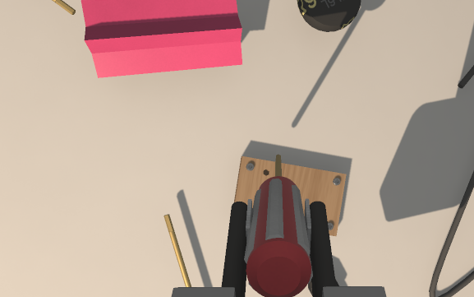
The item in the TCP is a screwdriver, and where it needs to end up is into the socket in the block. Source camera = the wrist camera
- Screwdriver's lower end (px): (278, 156)
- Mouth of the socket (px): (266, 172)
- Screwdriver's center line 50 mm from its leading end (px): (278, 179)
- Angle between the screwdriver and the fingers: 22 degrees
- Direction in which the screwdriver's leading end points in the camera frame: [-0.01, -0.30, 0.95]

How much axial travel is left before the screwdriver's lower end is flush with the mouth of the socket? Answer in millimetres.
Can't tell exactly when looking along the axis: about 4 to 31 mm. A look from the side would help.
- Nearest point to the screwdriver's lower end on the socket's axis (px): (268, 172)
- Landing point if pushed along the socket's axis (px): (276, 157)

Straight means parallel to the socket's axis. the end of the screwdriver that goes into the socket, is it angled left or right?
right

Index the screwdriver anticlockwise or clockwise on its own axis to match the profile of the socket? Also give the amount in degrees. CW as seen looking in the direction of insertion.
Hard to tell from this view: somewhere between 26 degrees clockwise and 17 degrees anticlockwise. A closer look or another angle would help.

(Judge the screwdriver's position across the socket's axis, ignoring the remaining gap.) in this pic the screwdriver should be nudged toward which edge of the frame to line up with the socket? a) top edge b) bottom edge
b

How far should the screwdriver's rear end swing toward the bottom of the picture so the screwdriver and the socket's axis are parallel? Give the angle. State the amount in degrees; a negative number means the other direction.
-16

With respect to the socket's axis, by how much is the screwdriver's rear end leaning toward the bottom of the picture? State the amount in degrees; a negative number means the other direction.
16

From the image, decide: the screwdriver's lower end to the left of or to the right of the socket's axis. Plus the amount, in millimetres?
Right, 5.9 mm

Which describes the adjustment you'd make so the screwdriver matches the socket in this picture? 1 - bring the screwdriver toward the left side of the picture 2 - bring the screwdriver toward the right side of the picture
1
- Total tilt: 19 degrees
